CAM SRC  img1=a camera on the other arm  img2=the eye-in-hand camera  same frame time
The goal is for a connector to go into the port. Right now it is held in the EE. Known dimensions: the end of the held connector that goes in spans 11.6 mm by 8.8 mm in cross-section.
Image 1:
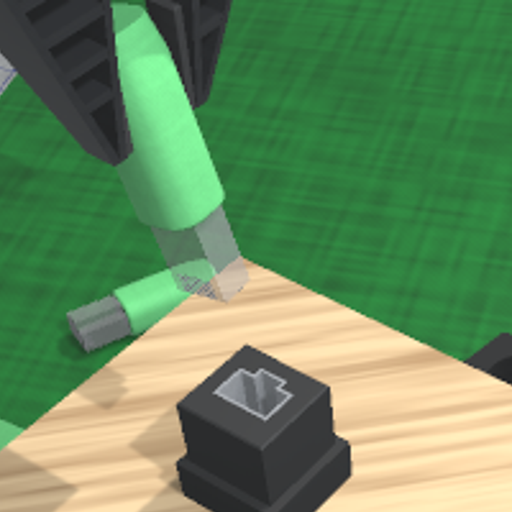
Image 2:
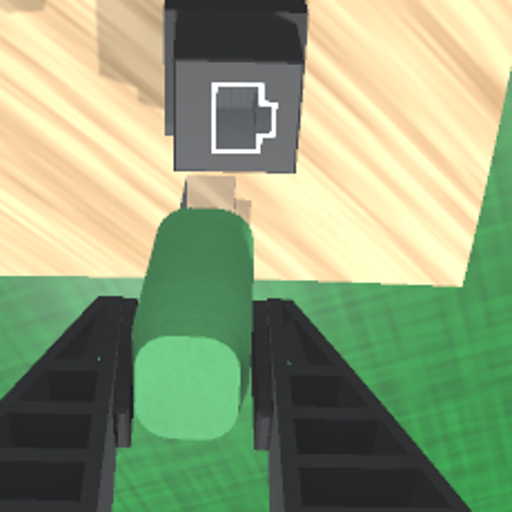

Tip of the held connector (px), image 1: [214, 286]
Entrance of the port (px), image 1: [253, 394]
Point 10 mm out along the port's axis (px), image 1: [246, 354]
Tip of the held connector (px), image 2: [210, 214]
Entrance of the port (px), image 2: [237, 118]
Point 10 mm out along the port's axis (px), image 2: [238, 149]
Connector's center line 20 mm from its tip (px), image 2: [202, 275]
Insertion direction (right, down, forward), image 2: [0.04, -0.73, 0.68]
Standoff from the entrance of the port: 29 mm
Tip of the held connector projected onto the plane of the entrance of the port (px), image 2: [209, 116]
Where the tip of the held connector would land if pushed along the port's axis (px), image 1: [236, 407]
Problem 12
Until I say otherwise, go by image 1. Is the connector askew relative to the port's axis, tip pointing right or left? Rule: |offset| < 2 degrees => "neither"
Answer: Right
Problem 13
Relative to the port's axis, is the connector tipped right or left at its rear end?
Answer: Left
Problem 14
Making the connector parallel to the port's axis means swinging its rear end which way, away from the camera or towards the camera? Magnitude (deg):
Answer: 7 degrees towards
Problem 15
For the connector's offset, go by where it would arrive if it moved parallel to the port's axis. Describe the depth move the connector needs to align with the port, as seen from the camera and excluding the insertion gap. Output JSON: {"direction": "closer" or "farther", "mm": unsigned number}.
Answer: {"direction": "farther", "mm": 3}
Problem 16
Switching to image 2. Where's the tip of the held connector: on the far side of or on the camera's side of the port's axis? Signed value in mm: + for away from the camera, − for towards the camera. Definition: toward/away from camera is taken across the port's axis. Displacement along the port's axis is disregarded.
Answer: -1
